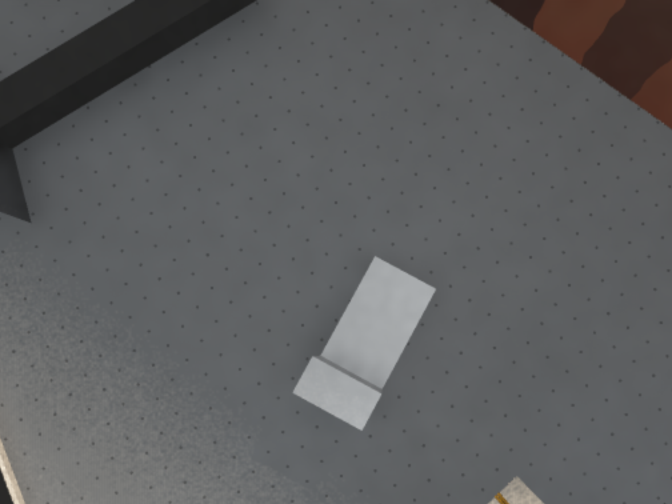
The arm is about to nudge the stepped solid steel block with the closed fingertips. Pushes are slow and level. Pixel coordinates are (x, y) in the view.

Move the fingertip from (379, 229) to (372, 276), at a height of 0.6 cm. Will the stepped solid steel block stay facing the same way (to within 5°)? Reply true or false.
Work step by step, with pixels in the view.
In the view, it goes mostly down.
The center of mass is at (356, 361).
The push's line passes through the center of mass.
Pushing down, through the center of mass, slides it with almost no turn.
Answer: true
